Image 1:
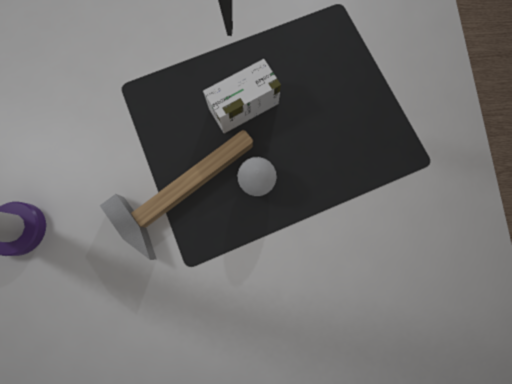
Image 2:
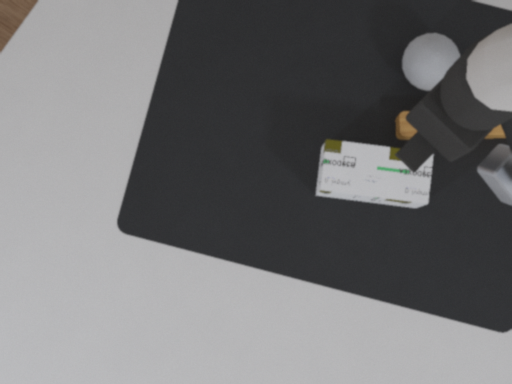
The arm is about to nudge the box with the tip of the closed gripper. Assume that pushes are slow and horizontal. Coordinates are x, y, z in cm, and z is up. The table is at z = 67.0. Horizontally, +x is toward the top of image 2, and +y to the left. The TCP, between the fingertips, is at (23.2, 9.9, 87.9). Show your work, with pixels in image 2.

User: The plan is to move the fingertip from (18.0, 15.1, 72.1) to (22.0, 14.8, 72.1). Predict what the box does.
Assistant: Center of mass: (372, 174)
Path: (342, 209) to (344, 172)
Looking along the push, its line passes 3.3 cm left of the center of mass.
Pushing on the left turns it clockwise.
Answer: It slides, and turns clockwise by about 20° (seen from above).
